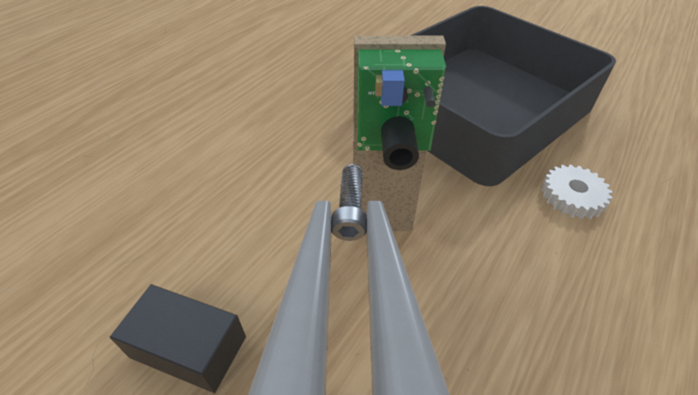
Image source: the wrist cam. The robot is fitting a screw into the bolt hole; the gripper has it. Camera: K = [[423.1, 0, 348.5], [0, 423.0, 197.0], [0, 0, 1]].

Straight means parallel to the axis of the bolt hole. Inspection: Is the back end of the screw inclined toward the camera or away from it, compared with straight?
The back end is inclined 2° away from the camera.
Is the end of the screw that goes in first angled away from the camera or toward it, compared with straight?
toward
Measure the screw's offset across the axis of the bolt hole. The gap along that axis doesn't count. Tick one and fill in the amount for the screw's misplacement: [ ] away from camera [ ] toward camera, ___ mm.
Away from camera, 0.9 mm
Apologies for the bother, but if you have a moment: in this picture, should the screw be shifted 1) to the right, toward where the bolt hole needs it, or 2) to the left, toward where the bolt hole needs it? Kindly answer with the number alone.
1
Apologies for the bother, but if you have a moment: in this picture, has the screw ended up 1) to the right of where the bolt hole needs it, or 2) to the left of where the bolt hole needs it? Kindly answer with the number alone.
2
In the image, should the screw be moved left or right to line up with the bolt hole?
Right
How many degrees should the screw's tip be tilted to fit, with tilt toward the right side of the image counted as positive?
-3°
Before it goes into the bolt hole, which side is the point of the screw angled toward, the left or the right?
It's angled toward the right.
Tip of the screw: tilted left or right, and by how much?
Right by 3°
